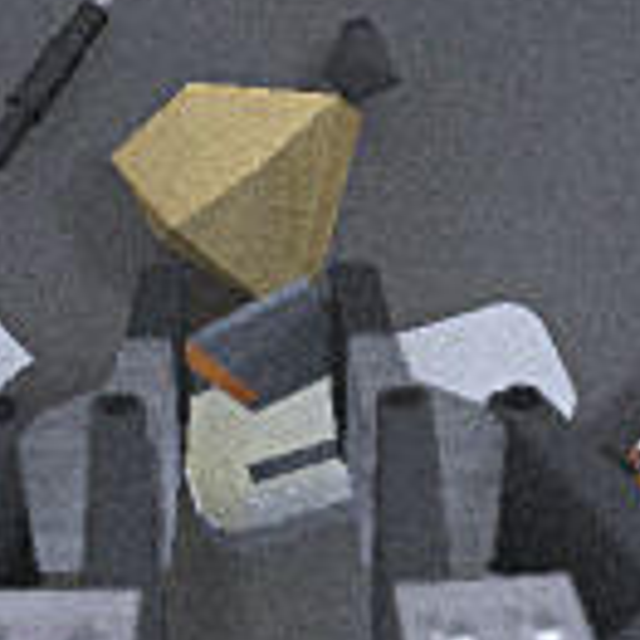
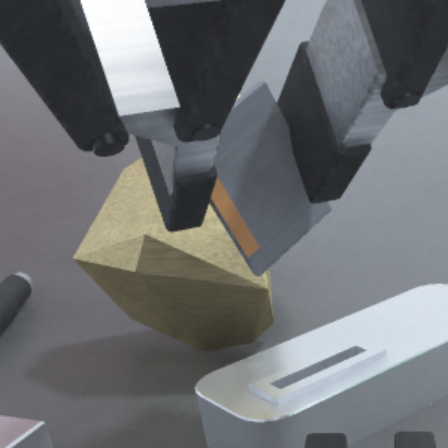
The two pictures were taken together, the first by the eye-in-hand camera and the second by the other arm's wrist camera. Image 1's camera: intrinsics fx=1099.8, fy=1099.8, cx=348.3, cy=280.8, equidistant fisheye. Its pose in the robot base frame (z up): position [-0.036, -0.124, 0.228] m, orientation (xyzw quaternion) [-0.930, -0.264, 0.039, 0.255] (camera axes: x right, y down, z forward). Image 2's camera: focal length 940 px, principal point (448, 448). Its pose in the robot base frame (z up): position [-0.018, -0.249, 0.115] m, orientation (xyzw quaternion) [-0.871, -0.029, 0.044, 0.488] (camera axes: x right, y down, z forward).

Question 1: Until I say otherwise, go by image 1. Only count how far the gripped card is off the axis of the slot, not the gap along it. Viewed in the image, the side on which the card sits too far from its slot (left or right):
Left
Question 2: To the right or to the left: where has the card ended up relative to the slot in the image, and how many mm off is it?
To the left, 1.4 mm
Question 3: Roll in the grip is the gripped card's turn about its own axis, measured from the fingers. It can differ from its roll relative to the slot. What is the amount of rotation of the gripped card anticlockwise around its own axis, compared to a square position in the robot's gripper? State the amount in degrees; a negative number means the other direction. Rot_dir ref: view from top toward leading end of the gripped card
19
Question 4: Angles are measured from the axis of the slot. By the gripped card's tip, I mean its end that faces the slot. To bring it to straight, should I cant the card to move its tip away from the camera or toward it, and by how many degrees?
Tip toward the camera, 7°
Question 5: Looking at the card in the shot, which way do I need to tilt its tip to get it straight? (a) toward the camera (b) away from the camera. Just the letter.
a
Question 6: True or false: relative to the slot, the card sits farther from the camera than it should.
True
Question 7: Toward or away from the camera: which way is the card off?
Away from the camera
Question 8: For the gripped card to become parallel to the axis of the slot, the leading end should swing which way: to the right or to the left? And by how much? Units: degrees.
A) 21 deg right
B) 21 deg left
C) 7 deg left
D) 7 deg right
B
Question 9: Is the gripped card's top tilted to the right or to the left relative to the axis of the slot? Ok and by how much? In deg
left, 21 deg
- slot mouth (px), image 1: (310, 455)
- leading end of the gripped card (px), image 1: (309, 380)
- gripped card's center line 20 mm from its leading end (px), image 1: (267, 342)
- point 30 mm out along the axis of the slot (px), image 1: (315, 397)
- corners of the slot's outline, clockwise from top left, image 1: (246, 465), (367, 427), (374, 446), (252, 484)
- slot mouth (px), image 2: (319, 366)
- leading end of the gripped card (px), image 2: (293, 242)
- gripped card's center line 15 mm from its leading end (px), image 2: (261, 185)
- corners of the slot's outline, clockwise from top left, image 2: (269, 383), (355, 345), (367, 350), (280, 389)
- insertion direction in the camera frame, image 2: [0.05, 0.85, 0.52]
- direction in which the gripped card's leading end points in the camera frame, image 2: [0.34, 0.65, 0.67]
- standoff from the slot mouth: 29.7 mm
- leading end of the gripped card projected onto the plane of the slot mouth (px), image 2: (310, 362)
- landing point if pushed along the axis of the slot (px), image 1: (305, 440)
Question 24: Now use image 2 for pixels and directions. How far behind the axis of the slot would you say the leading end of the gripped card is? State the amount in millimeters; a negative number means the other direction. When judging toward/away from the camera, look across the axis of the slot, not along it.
3.0
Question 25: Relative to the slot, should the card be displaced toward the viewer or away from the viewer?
Toward the viewer
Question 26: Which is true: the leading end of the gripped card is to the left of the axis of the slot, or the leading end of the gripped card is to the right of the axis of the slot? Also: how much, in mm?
left, 2.0 mm
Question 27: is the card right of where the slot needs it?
no
